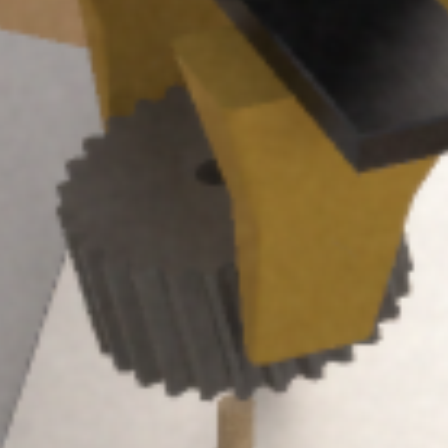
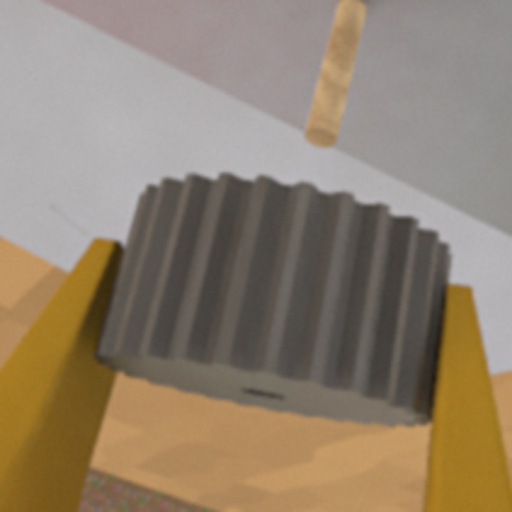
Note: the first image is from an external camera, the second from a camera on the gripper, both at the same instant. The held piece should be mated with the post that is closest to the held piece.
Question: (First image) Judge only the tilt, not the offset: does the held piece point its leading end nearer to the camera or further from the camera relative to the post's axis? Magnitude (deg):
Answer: further, 6 degrees

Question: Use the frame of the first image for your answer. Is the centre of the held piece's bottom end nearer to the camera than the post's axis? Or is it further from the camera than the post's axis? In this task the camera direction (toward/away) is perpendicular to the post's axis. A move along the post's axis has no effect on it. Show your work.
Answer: The first image: leading end at (251, 293), post at (236, 403)
The second image: leading end at (295, 233), post at (320, 137)
Let g be the gap along the axis, d the offset away from the first image's camera, and s the offset to the right in the first image
s ≈ 1.3 mm
In the first image it looks 16.5 mm out along the axis: 0.81 g + 0.59 d = 16.5
In the second image it looks -0.3 mm across the axis (right is positive): -0.97 d + 0.25 s = -0.3
Solving: g = 19.9 mm, d = 0.6 mm
=> further
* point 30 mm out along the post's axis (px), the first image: (244, 238)
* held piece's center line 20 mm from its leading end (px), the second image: (268, 367)
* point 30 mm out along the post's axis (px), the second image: (281, 297)
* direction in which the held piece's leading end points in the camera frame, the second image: [0.17, -0.89, 0.42]
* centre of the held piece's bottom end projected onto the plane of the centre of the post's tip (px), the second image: (320, 132)
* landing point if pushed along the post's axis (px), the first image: (245, 401)
